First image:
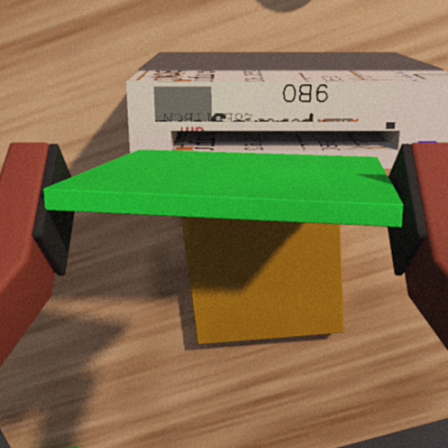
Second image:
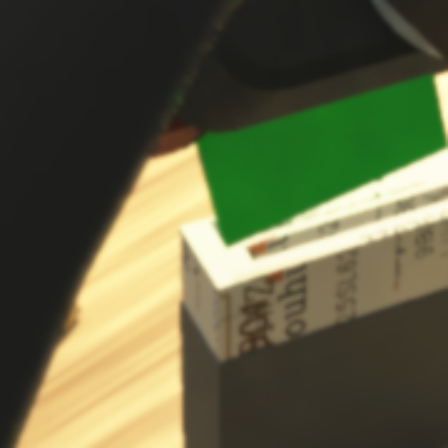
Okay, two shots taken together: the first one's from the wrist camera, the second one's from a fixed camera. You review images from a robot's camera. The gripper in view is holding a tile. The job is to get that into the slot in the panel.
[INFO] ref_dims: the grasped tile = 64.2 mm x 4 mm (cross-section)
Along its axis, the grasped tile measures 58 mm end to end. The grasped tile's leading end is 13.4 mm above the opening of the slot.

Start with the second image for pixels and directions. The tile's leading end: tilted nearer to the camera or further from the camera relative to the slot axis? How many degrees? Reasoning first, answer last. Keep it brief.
If it were straight, the tile would be seen about 49° from end-on
It's seen about 51° from end-on
Its back end leans 51 - 49 = 2° further from the camera, so its leading end points nearer to the camera
So: 2° nearer
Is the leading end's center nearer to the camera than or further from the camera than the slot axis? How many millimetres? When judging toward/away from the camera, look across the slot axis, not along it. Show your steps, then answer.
The second image: leading end at (336, 194), slot at (364, 217)
The first image: leading end at (254, 160), slot at (285, 140)
Let g be the gap along the axis, d the offset away from the second image's camera, and s the offset to the right in the second image
s ≈ -7.2 mm
In the second image it looks 5.8 mm out along the axis: 0.74 g + 0.67 d = 5.8
In the first image it looks 2.0 mm out along the axis: 0.24 g - 0.64 d + 0.73 s = 2.0
Solving: g = 13.5 mm, d = -6.3 mm
So: 6.3 mm nearer
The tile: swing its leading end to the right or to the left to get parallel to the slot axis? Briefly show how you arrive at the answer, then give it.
Leading end at (336, 194)
20 mm back along its center line: (322, 133)
If it were straight, that would be at (338, 134)
The difference has a component of 15.6 px to the left
At about 3.97 px/mm, that's 15.6 / 3.97 = 3.9 mm
Its back end leans asin(3.9 / 20) = 11° that way, so its leading end points to the right
So: left
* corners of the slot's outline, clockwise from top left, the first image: (170, 130), (400, 130), (398, 150), (171, 150)
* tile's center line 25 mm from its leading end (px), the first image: (241, 175)
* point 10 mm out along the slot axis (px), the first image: (288, 148)
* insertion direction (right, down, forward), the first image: [0.00, -0.32, 0.95]
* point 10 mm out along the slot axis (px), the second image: (365, 189)
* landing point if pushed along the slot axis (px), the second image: (336, 233)
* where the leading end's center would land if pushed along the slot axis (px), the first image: (253, 148)
